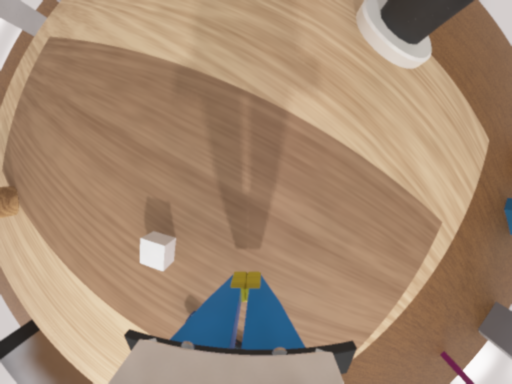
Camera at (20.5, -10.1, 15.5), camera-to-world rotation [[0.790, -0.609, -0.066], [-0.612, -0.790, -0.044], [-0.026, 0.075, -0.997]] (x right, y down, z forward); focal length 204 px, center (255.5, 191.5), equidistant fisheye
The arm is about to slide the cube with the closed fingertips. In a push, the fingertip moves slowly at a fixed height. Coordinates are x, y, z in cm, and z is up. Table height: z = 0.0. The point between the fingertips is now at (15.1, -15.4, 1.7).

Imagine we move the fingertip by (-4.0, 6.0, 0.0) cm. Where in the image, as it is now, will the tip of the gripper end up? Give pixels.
(159, 245)

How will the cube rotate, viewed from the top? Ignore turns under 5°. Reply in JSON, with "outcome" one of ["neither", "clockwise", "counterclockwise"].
{"outcome": "counterclockwise"}

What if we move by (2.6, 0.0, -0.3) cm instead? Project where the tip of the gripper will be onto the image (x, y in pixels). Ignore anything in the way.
(275, 257)

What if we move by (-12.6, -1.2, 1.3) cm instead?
(153, 348)

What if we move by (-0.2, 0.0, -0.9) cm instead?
(246, 273)

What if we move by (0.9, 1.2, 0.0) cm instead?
(246, 259)

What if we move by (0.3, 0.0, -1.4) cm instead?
(251, 268)
